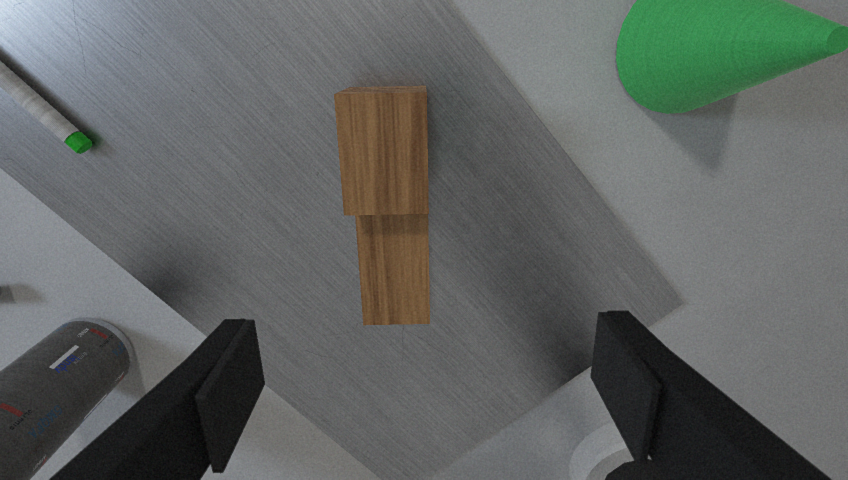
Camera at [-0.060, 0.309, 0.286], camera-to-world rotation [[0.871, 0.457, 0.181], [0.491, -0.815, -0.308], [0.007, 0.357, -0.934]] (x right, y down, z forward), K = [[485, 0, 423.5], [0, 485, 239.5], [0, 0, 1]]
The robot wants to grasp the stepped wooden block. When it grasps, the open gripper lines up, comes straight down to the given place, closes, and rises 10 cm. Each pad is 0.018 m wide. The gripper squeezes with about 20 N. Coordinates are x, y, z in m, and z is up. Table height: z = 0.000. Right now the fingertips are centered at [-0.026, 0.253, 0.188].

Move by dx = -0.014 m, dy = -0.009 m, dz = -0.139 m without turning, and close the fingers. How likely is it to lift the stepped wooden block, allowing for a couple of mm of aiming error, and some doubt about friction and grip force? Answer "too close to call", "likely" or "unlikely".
likely
